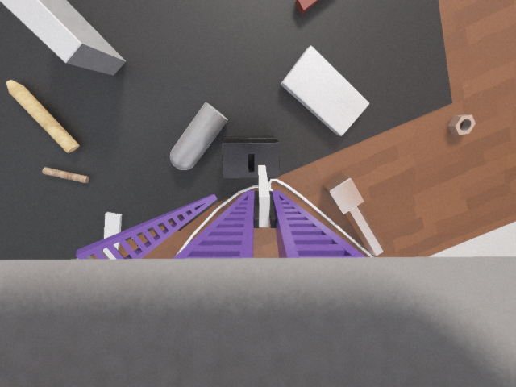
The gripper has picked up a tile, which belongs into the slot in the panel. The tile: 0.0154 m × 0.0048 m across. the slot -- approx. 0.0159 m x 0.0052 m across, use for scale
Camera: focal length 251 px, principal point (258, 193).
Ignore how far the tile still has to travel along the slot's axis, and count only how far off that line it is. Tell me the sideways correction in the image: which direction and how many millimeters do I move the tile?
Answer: Left, 5 mm
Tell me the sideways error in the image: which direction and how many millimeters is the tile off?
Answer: Right, 5 mm
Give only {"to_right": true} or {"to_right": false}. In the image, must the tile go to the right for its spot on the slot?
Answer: {"to_right": false}
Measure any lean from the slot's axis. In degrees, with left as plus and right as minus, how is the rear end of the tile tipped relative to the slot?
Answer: +3.9°
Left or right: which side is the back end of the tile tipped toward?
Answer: Left
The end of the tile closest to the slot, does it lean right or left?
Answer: It leans right.
